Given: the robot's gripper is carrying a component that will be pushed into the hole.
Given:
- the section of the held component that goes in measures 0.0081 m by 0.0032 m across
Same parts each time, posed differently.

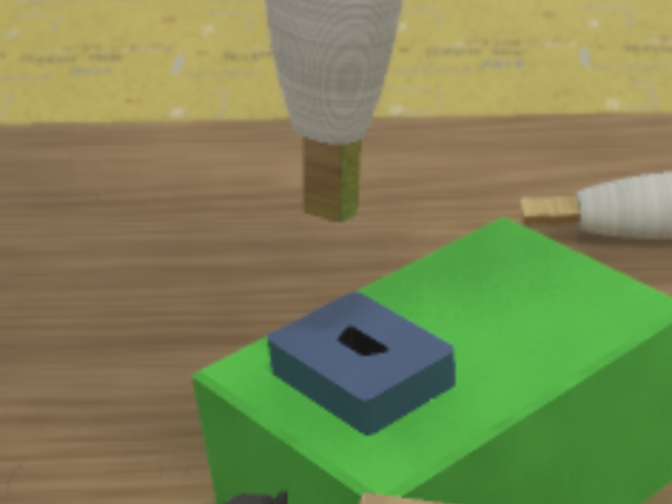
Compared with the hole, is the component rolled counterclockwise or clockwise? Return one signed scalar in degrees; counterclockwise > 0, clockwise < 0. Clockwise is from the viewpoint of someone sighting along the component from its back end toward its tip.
24.4
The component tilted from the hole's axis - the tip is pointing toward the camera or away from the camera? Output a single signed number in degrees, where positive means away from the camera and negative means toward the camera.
3.0
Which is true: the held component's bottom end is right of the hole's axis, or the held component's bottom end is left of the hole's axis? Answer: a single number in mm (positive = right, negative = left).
-3
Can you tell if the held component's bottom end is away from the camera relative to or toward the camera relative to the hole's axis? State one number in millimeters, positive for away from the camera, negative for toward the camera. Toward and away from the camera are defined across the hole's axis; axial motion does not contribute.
1
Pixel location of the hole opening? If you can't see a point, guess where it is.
(360,342)
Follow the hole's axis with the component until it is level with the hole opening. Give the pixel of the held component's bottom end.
(339,342)

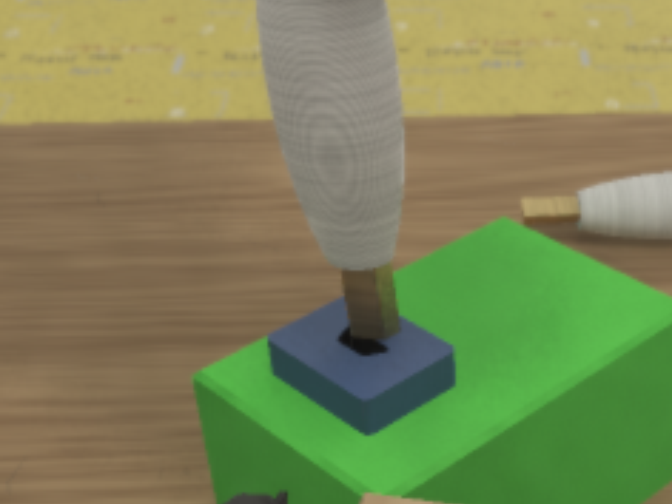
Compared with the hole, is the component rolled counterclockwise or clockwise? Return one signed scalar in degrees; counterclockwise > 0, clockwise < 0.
24.8
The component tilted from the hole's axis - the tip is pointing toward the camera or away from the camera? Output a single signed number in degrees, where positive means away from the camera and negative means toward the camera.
-3.6
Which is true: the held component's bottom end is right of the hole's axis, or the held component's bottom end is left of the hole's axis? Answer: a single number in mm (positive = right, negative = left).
2
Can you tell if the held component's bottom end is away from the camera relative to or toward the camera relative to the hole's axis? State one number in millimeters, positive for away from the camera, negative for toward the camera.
1
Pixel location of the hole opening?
(360,342)
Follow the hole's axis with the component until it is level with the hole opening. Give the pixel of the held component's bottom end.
(372,336)

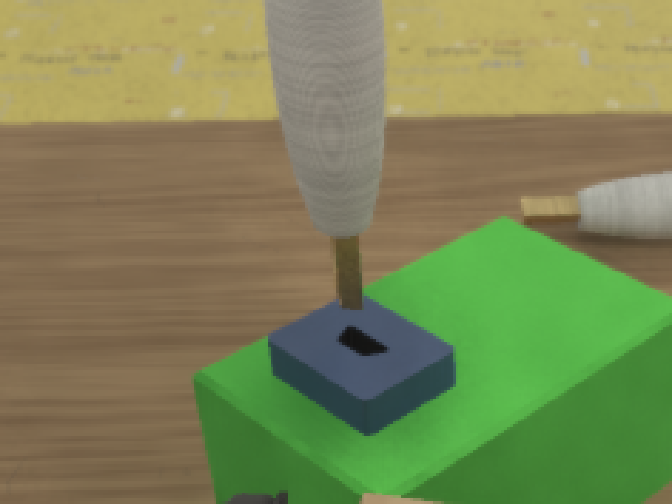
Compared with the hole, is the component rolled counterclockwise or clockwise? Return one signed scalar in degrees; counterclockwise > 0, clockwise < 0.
-31.7
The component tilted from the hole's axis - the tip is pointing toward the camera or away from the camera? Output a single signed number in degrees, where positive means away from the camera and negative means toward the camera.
0.5
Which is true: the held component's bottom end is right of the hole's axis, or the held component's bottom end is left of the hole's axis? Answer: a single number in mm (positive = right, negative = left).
-1
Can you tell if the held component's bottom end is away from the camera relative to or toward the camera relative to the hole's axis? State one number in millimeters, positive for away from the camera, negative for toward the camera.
3
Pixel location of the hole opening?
(360,342)
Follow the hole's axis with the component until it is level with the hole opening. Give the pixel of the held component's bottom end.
(352,332)

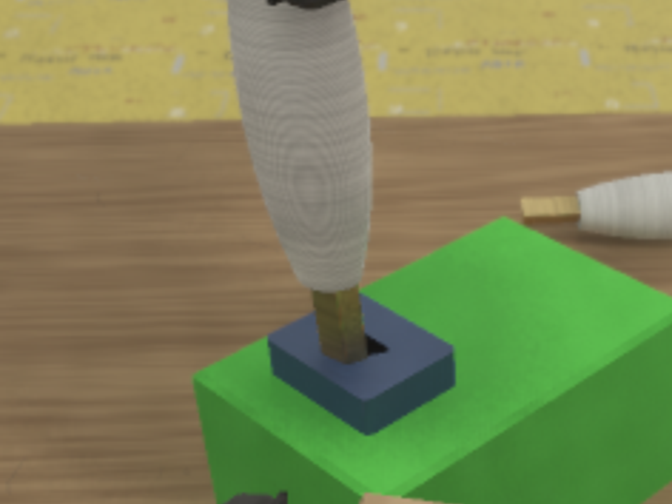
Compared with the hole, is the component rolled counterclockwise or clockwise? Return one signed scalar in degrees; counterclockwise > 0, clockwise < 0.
4.2
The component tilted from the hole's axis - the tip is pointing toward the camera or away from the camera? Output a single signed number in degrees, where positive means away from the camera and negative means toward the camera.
-3.7
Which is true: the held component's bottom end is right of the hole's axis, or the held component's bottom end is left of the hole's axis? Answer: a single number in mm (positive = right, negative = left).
-3
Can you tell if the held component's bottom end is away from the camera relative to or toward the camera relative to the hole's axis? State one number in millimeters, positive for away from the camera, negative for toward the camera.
-3
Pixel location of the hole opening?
(360,342)
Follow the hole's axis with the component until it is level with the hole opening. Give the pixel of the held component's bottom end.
(341,357)

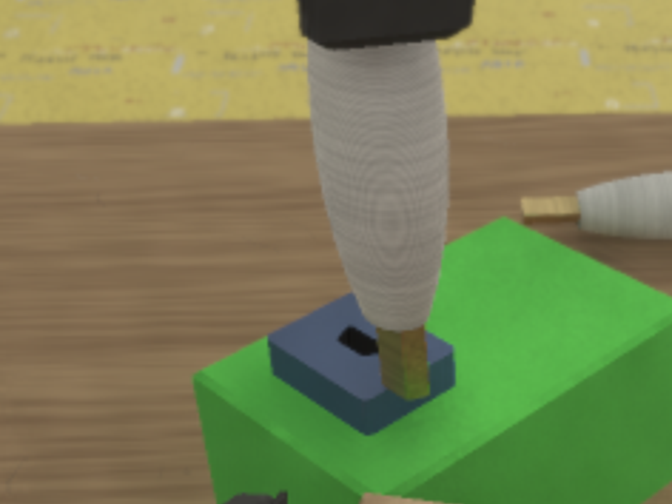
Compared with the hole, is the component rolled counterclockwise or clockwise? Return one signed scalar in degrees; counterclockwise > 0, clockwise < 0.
0.2
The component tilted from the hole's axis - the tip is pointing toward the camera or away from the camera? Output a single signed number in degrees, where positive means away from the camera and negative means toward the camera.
0.8
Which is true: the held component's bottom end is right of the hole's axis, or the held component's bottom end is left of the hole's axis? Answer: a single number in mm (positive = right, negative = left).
5
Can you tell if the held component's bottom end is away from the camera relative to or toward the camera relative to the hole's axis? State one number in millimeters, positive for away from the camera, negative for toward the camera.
-12
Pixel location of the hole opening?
(360,342)
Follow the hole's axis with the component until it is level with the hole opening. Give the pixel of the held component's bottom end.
(402,390)

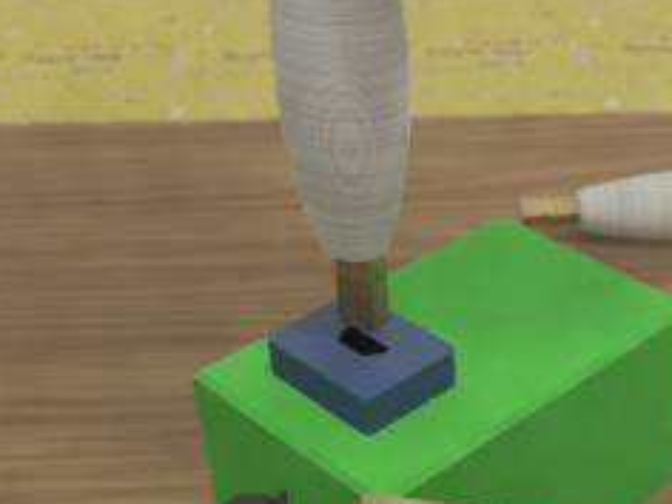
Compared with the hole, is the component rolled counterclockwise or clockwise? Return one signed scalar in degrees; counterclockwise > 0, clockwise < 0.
24.6
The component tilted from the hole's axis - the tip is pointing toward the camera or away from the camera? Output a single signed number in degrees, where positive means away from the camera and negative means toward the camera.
0.0
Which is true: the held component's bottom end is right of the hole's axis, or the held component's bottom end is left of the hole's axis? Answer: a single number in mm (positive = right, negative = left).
0
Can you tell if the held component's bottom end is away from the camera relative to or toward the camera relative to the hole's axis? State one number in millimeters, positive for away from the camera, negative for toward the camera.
2
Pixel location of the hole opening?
(360,342)
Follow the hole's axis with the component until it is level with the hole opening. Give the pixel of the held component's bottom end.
(361,336)

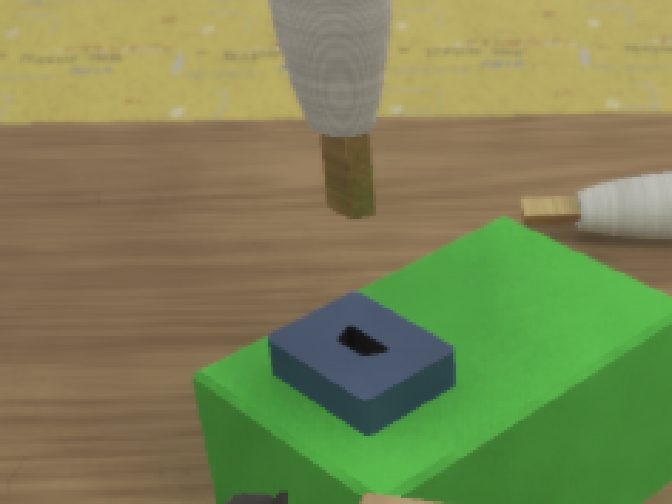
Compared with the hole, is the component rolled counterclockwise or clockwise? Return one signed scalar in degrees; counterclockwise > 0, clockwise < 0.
0.0
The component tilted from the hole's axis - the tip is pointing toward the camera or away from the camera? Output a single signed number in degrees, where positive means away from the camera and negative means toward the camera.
0.0
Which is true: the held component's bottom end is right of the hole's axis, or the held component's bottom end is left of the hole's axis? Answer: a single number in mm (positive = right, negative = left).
0
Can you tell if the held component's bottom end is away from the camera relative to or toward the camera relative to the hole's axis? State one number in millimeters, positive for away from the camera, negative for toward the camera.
0
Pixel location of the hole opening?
(360,342)
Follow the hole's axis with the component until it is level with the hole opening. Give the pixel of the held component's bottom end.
(360,342)
